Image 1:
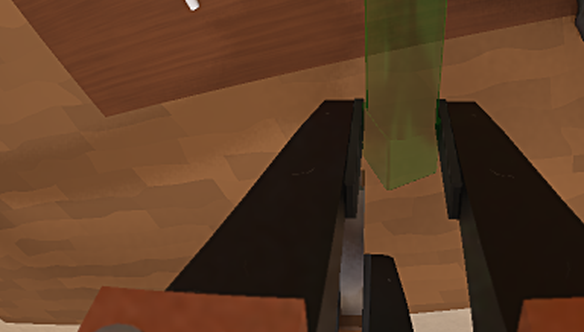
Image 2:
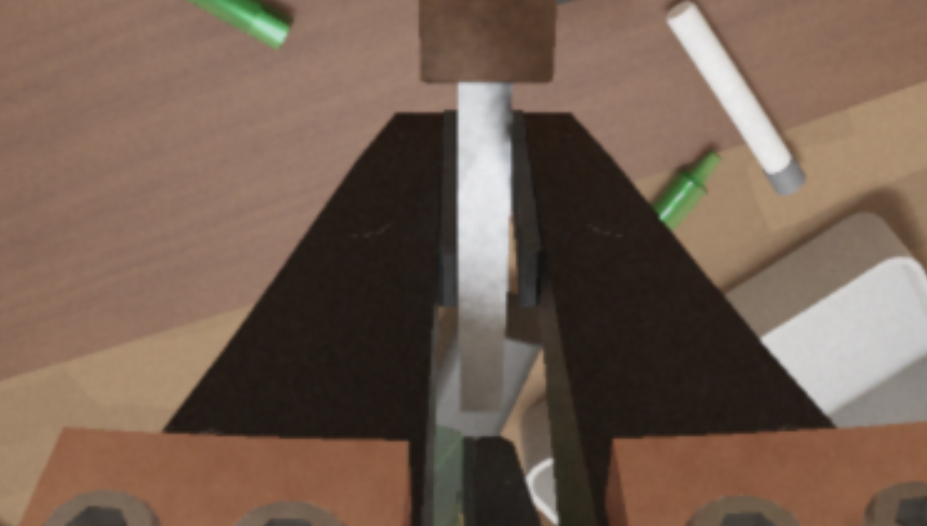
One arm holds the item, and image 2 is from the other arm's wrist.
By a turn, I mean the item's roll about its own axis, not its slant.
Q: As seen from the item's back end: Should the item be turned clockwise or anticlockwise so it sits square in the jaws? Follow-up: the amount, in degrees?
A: Clockwise, 28°
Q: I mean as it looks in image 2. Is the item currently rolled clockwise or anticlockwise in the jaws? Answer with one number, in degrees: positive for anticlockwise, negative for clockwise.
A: -28
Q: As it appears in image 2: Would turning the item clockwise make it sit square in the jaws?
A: No
